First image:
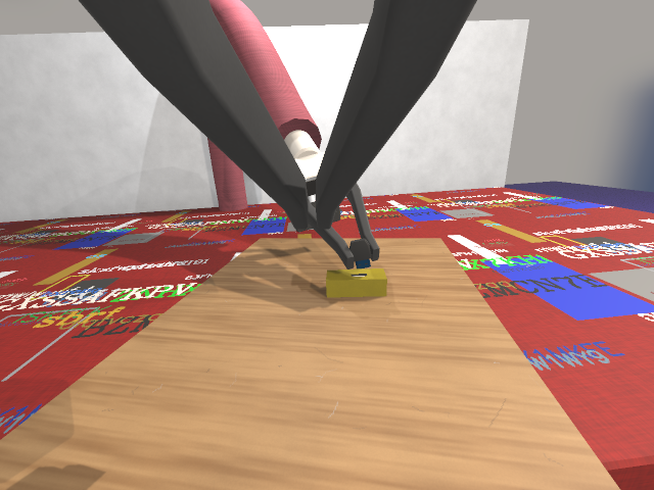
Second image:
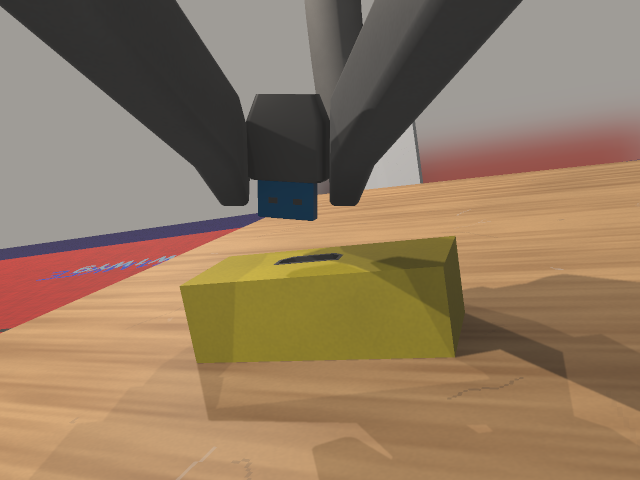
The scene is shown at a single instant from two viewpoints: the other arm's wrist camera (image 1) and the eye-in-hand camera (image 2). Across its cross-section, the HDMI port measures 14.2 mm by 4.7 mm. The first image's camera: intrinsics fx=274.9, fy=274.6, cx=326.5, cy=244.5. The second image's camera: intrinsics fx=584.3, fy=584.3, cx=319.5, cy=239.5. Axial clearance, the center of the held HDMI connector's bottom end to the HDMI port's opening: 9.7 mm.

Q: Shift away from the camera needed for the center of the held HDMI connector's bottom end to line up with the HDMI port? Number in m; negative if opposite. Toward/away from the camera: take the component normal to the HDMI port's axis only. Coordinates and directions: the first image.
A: 0.0030

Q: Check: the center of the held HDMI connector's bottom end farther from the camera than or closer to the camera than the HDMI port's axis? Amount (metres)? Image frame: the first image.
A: Closer, 0.0030 m

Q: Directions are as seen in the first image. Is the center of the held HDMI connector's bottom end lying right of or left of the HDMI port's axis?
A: Right

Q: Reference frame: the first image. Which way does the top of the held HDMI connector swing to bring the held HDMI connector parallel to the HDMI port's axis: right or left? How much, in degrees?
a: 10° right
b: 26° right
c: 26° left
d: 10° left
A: a

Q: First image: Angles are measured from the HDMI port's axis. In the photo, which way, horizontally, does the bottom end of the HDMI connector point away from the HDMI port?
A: Right

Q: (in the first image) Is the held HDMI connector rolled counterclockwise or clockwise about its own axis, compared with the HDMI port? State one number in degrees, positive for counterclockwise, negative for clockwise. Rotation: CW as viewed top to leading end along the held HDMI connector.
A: -2

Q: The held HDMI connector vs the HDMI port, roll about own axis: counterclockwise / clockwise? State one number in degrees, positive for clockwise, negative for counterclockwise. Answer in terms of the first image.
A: 2

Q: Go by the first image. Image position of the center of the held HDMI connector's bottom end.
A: [363, 267]

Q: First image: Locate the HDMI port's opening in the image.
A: [358, 275]

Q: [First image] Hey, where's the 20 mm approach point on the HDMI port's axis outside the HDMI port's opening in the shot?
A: [358, 256]

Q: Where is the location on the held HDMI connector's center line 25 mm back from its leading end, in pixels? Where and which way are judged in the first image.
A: [358, 243]

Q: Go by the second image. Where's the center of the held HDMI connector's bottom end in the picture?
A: [289, 217]

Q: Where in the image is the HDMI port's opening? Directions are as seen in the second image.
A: [309, 258]

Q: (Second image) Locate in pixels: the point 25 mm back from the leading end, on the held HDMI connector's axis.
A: [287, 108]

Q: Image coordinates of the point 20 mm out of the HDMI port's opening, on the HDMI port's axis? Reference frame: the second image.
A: [294, 173]

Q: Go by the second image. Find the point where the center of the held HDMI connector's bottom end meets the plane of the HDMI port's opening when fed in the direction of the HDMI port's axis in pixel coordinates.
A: [296, 256]

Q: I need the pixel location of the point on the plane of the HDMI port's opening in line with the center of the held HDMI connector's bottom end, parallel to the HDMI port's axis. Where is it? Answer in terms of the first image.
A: [363, 276]
